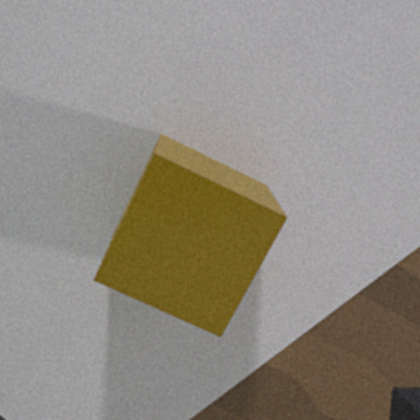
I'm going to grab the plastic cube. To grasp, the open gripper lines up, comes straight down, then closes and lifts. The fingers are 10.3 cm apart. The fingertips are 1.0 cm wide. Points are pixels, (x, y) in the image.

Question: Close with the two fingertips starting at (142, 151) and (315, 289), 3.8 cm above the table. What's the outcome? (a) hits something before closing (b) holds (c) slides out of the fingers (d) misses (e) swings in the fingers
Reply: b
